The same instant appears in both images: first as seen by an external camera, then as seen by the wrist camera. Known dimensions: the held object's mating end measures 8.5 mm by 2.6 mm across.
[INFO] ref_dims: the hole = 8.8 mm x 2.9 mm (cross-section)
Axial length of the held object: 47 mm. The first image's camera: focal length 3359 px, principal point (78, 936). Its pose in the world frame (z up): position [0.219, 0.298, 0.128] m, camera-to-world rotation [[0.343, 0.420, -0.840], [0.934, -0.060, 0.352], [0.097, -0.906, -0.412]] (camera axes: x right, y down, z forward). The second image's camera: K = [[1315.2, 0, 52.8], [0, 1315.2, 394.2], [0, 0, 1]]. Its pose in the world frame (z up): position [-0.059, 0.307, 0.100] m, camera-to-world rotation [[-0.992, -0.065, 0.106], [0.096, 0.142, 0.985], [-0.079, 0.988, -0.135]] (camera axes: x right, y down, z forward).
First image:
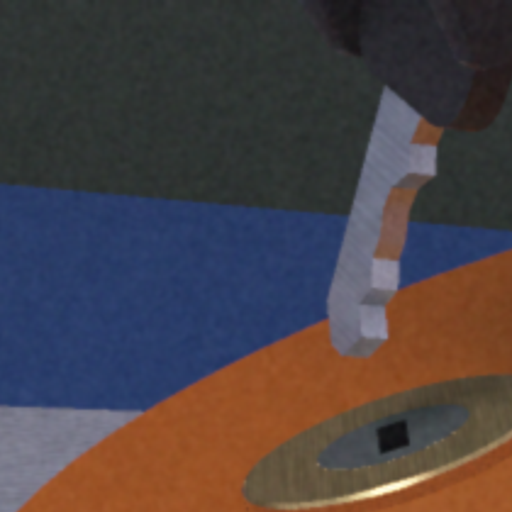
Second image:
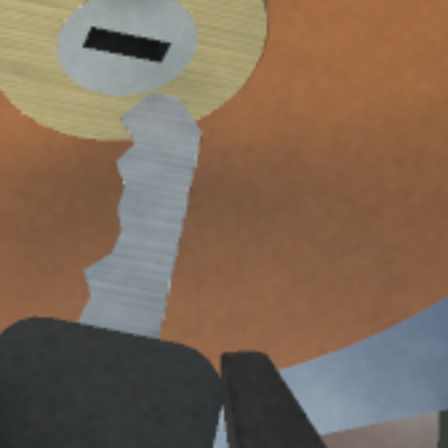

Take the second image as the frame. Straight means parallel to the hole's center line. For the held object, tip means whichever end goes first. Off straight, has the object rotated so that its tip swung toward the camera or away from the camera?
Toward the camera
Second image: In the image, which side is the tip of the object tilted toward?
Right
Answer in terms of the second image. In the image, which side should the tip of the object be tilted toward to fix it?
Left
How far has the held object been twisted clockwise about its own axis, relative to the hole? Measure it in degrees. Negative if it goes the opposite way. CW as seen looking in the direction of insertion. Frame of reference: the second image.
-22
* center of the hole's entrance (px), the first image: (392, 437)
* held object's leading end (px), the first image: (349, 351)
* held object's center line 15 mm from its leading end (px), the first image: (392, 195)
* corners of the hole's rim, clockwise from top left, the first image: (376, 429), (406, 419), (410, 445), (379, 455)
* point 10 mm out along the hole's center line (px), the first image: (360, 335)
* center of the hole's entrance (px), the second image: (126, 44)
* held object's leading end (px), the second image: (165, 98)
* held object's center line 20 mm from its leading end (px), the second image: (123, 294)
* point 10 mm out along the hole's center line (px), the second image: (135, 116)
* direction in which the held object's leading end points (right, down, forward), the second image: [0.21, -0.98, 0.05]
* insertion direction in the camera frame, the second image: [-0.05, -0.85, 0.52]
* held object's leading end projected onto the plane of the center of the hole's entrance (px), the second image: (157, 39)
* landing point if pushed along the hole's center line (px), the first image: (376, 434)
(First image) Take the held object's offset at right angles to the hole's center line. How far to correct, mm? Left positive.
-1.4 mm
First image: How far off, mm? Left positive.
1.4 mm
